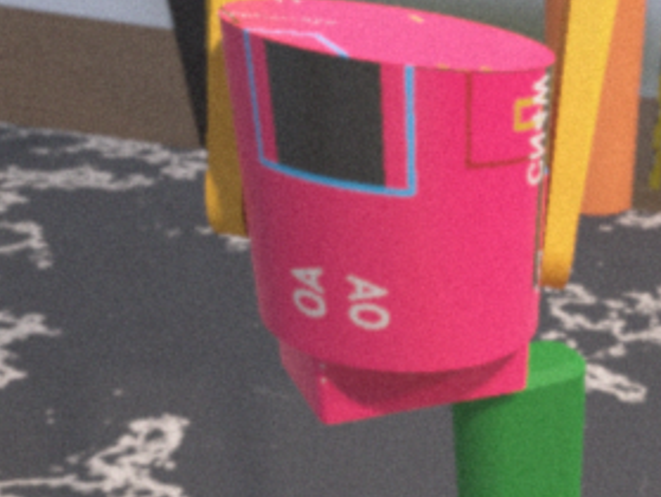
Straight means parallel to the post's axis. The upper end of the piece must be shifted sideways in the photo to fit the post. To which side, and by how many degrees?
Left, 3°
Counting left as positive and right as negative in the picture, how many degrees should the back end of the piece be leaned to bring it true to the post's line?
3°
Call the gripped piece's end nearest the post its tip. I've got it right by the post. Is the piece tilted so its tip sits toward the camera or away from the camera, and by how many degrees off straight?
Tip toward the camera, 2°
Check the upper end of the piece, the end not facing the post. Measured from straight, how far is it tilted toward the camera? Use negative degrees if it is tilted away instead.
-2°
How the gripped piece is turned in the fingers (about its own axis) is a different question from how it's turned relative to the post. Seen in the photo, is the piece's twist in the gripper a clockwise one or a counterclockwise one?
It's a counterclockwise twist.
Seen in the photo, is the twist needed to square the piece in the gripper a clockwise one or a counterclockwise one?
It's a clockwise twist.
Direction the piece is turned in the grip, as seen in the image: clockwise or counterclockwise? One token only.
counterclockwise
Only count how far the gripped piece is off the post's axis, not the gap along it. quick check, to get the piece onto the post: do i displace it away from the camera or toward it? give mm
away from the camera, 6.3 mm
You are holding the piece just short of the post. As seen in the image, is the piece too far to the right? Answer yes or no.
No
